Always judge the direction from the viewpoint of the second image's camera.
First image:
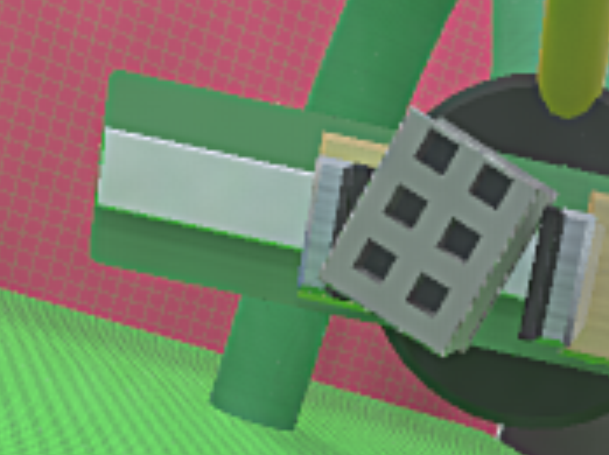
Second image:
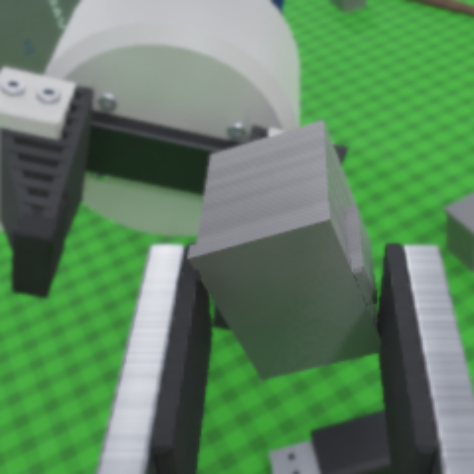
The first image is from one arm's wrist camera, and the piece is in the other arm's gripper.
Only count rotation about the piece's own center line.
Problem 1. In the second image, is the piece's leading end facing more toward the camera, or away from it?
away
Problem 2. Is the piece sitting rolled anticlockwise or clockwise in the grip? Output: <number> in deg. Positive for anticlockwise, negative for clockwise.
20
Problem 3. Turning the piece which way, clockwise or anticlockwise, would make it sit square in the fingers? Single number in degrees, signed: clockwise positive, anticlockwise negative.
20
